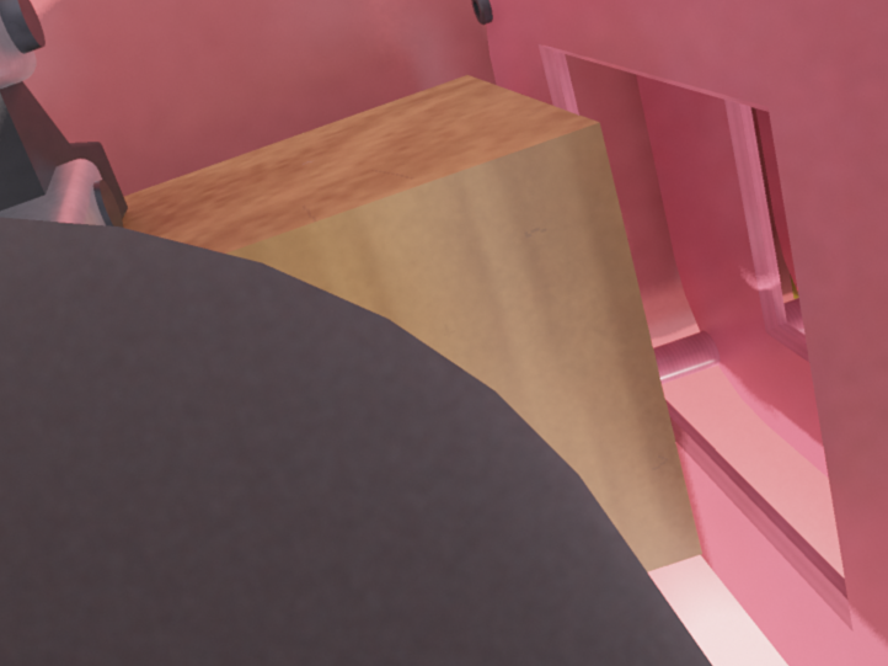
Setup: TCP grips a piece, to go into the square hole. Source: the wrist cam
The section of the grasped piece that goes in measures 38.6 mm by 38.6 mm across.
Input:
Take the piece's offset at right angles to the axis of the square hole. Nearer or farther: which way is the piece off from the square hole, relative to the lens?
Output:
Farther

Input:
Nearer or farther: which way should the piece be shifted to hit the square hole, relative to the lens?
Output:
Nearer

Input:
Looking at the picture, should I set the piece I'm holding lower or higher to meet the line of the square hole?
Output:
lower

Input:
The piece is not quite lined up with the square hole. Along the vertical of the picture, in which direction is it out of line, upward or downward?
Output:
Upward
